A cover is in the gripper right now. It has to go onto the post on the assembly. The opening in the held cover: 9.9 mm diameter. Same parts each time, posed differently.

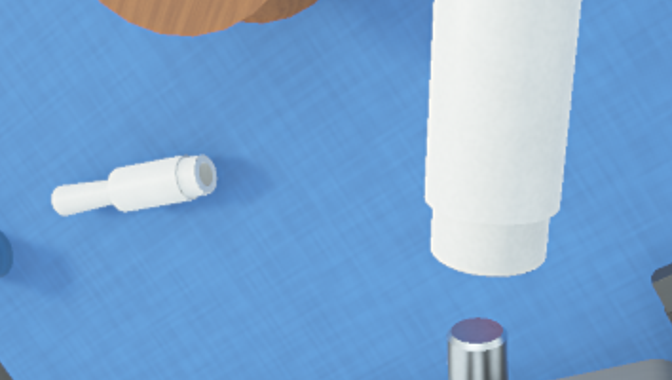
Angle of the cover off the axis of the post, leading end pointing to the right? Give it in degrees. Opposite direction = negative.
-5

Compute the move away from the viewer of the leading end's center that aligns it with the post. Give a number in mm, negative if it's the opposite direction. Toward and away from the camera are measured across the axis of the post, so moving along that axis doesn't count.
0

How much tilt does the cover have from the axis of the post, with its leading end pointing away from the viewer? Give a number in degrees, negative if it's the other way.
0
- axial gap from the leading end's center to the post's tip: 12 mm

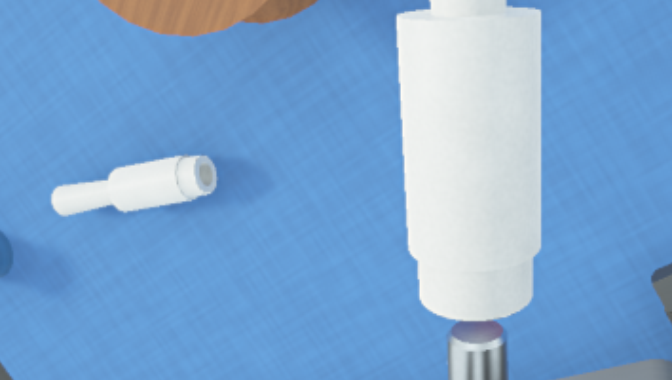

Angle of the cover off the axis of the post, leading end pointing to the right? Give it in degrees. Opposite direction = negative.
0

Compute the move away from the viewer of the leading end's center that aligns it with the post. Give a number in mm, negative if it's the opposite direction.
0

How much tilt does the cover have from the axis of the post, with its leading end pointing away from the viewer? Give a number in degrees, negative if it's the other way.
0
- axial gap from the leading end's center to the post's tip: 6 mm

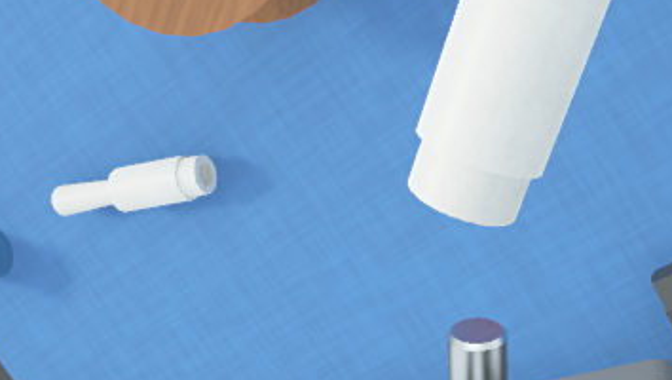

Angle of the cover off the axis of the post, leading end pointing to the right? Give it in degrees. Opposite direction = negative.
-21

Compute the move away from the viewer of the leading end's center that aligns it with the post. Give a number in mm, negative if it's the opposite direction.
-3

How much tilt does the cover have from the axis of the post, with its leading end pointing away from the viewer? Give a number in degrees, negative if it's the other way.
0
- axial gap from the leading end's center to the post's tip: 19 mm
